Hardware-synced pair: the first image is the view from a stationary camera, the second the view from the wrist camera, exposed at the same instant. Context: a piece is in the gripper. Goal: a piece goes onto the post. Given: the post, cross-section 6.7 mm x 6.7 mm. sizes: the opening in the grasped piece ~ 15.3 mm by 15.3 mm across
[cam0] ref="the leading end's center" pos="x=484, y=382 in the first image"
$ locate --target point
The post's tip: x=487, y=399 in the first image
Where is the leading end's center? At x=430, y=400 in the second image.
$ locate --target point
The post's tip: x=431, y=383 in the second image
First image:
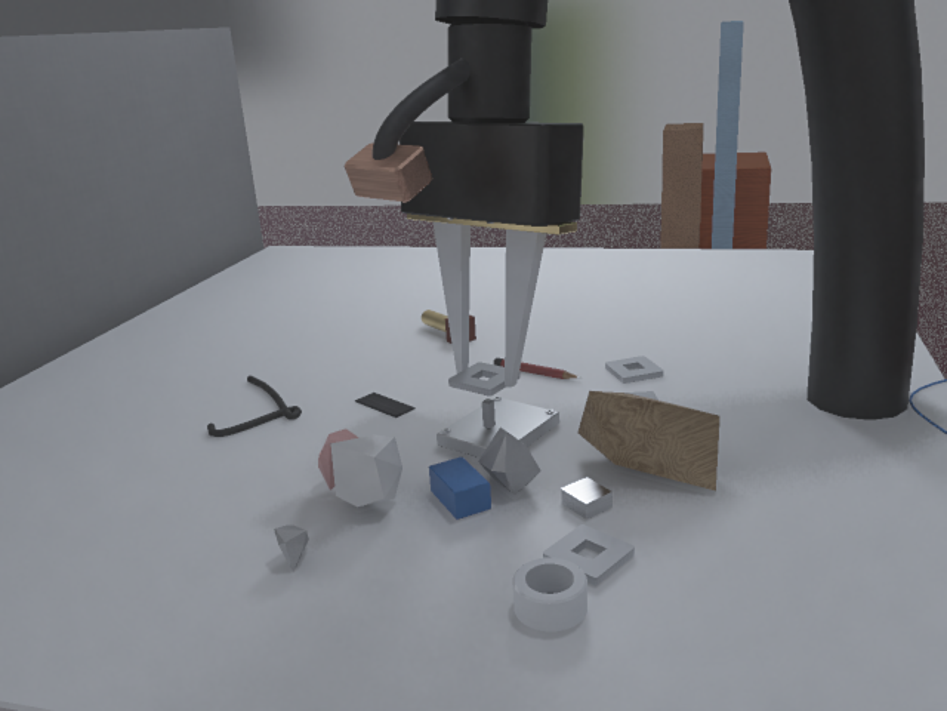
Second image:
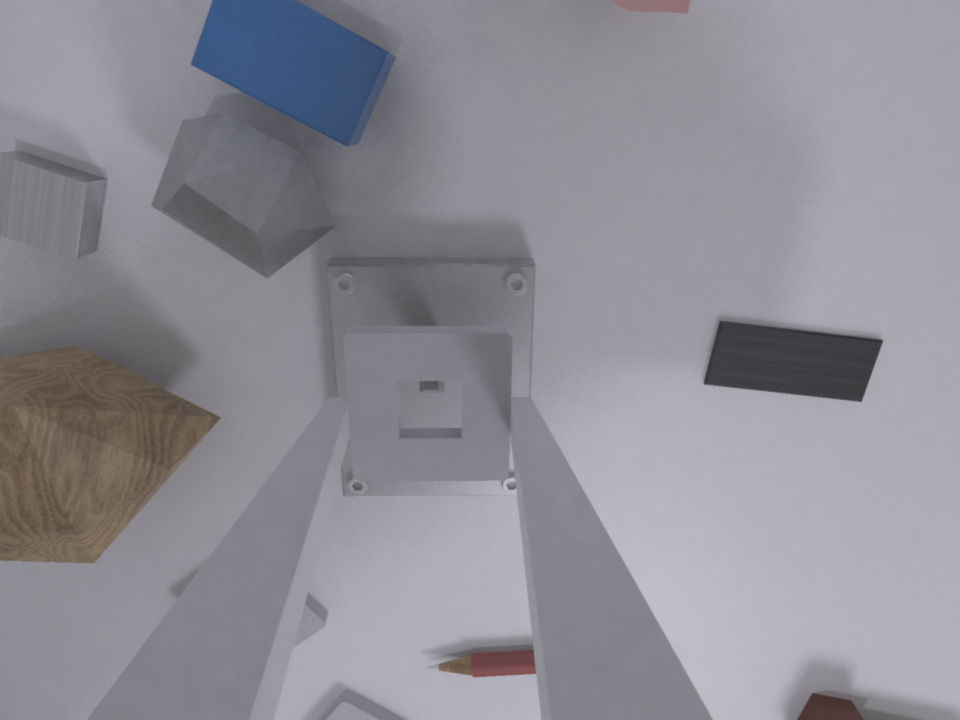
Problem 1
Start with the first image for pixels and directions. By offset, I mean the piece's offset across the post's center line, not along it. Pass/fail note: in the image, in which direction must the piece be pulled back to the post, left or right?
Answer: Right

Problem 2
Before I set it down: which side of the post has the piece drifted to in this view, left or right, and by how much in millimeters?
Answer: Left, 1.4 millimeters

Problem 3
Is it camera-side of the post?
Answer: Yes.

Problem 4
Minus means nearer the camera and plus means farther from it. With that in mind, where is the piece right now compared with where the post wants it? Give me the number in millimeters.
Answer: -0.8 mm
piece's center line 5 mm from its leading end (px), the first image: x=484, y=376
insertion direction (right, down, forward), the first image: [0.06, 0.93, 0.36]
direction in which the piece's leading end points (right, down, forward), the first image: [0.06, 0.93, 0.36]
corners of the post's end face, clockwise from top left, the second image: x=424, y=377, x=438, y=377, x=438, y=389, x=424, y=389
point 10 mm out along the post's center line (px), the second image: x=429, y=398
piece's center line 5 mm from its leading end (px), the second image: x=429, y=408
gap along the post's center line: 14.7 mm
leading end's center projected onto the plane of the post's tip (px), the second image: x=433, y=378
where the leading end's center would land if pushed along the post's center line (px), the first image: x=485, y=400
